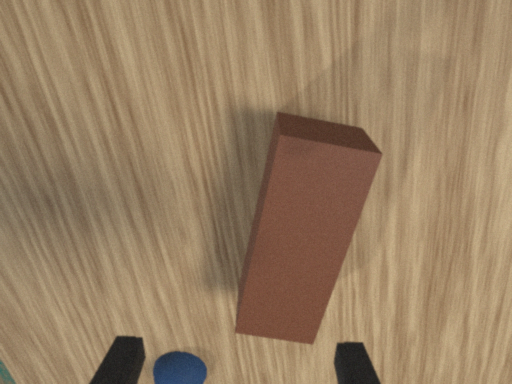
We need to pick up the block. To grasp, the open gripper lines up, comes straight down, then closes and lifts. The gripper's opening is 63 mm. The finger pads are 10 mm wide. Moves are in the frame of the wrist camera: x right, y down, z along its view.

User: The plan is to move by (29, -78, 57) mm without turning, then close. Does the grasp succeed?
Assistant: Yes

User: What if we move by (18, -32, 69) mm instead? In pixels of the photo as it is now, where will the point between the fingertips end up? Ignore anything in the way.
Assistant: (280, 230)

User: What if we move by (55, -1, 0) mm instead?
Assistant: (404, 345)

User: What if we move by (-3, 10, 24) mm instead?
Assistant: (235, 350)

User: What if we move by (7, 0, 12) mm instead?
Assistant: (261, 335)

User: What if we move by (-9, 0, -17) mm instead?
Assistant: (205, 374)

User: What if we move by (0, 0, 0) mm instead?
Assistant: (240, 349)
